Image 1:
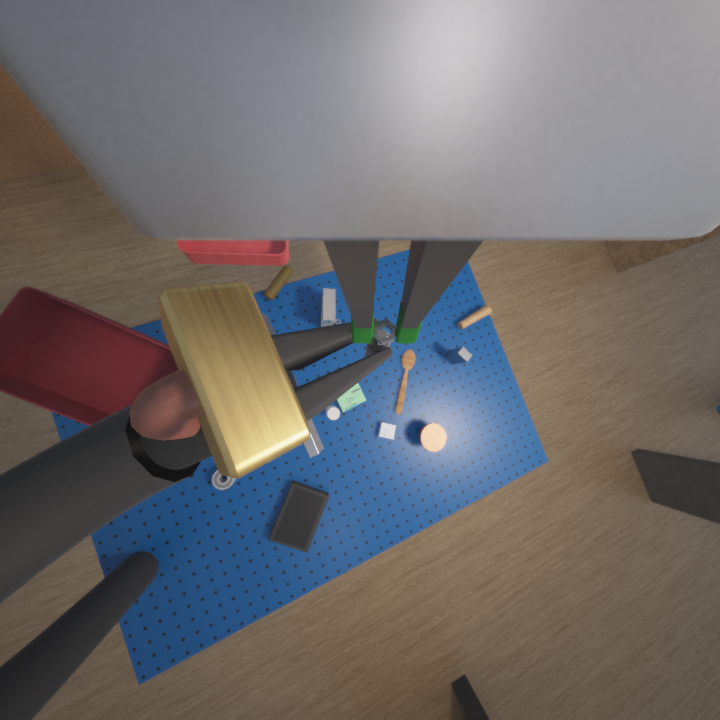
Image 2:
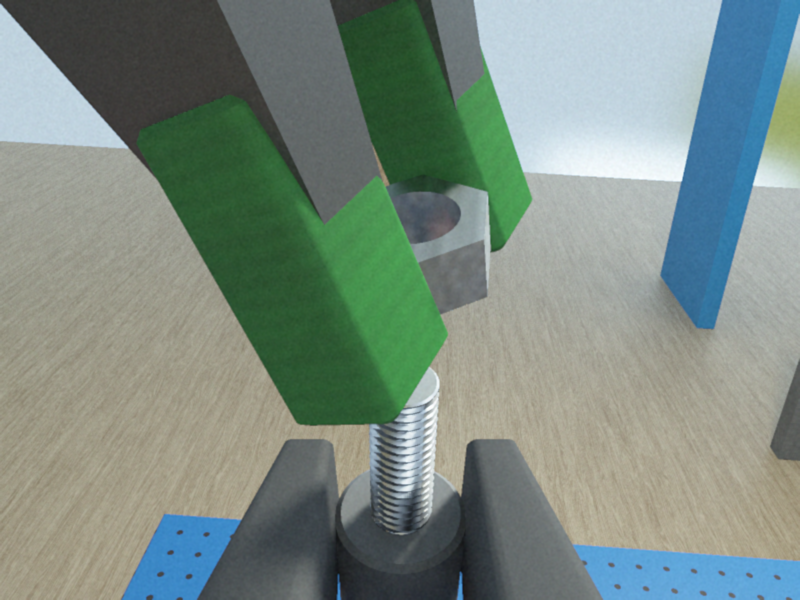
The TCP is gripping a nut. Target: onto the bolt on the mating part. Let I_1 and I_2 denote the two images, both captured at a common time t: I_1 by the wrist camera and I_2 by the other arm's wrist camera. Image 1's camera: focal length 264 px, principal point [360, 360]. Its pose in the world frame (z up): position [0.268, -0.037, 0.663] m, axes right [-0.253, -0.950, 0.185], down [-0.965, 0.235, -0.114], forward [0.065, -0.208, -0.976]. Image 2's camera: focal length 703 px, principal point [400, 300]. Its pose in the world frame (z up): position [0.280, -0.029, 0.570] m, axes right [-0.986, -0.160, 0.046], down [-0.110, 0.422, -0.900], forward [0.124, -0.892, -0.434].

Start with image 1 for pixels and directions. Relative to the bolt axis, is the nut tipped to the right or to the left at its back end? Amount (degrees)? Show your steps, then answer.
Leading end at [384, 333]
10 mm back along its center line: [383, 327]
If it were straight, that would be at [386, 329]
The difference has a component of 2.7 px to the left
At about 2.41 px/mm, that's 2.7 / 2.41 = 1.1 mm
Its back end leans asin(1.1 / 10) = 6° that way, so its leading end points to the right
Final answer: left, 6°
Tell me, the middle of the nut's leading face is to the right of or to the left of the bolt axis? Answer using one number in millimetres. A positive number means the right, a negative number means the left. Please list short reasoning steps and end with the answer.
Leading end at [384, 333], bolt at [382, 335]
Gap along the axis ≈ 10.8 mm
Pushed straight on, it lands at [382, 337]
Its miss has a component of 0.1 px to the right
Scale that way ≈ 2.03 px/mm
Offset = 0.1 / 2.03 = 0.0 mm
Final answer: 0.0
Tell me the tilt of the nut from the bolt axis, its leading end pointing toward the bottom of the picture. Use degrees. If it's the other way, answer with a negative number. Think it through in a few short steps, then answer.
Leading end at [384, 333]
10 mm back along its center line: [383, 327]
If it were straight, that would be at [386, 329]
The difference has a component of 2.4 px toward the top of the picture
At about 2.39 px/mm, that's 2.4 / 2.39 = 1.0 mm
Its back end leans asin(1.0 / 10) = 6° that way, so its leading end points toward the bottom of the picture
Final answer: 6
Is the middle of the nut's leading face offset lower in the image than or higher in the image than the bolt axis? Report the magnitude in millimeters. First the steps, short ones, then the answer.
Leading end at [384, 333], bolt at [382, 335]
Gap along the axis ≈ 10.8 mm
Pushed straight on, it lands at [382, 337]
Its miss has a component of 2.4 px toward the bottom of the picture
Scale that way ≈ 2.01 px/mm
Offset = 2.4 / 2.01 = 1.2 mm
Final answer: lower, 1.2 mm
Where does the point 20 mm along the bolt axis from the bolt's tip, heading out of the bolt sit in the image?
[386, 327]
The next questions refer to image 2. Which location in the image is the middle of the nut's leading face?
[422, 275]
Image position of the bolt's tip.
[404, 381]
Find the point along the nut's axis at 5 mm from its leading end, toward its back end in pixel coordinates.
[414, 217]
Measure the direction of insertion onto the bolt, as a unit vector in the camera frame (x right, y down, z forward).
[-0.01, 0.80, 0.60]
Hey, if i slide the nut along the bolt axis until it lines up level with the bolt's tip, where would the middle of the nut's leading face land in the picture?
[417, 385]
